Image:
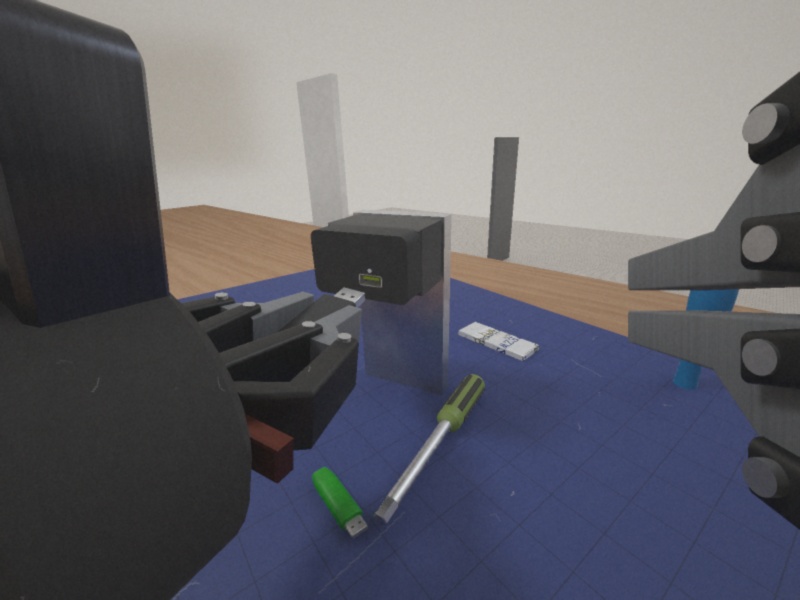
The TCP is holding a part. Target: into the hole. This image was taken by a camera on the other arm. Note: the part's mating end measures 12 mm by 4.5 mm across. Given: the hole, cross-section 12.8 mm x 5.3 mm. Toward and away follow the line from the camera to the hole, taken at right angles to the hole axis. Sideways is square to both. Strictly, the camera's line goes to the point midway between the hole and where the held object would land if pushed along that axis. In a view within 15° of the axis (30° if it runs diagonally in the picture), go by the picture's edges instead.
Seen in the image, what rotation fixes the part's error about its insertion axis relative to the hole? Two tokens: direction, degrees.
anticlockwise 6
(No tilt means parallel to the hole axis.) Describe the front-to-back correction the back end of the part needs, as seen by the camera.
Leaning toward the camera
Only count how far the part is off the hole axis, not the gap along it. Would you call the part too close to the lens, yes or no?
No
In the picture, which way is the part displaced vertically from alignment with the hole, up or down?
Down
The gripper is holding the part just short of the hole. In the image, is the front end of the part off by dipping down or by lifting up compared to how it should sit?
up
